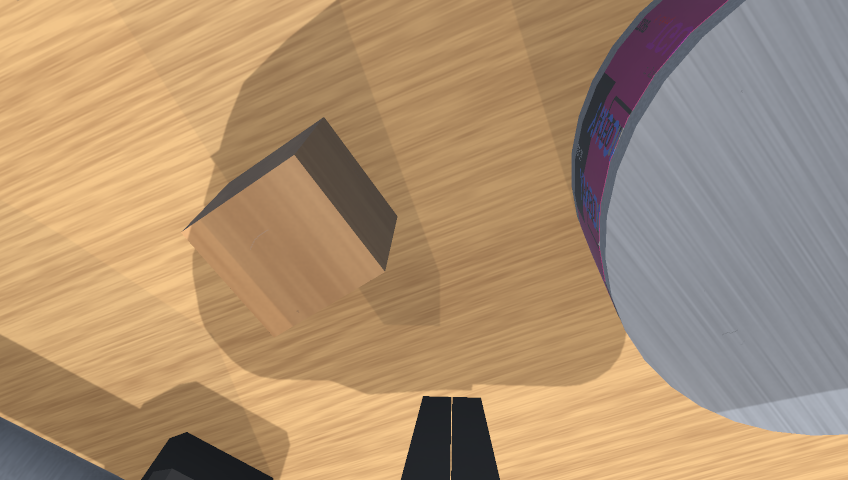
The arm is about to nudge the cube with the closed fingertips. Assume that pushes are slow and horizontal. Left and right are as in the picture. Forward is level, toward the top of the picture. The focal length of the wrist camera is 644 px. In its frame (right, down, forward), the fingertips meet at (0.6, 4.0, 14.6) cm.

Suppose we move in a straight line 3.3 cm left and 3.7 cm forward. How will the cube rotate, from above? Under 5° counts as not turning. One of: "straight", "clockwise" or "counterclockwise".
clockwise
